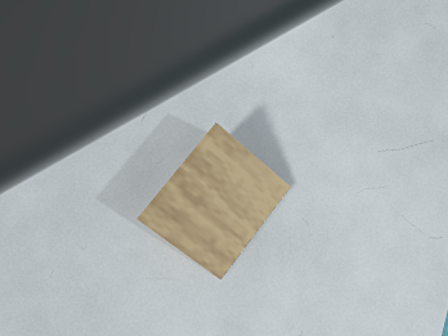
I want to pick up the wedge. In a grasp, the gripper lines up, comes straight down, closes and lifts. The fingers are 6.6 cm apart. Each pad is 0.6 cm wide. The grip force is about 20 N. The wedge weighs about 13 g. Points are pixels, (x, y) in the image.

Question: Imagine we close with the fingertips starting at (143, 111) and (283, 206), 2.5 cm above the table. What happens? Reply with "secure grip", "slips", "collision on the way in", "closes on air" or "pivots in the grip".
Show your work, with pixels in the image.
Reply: Way in: clear.
Between the pads: nothing. They close 0.4 cm short of it.
Answer: closes on air
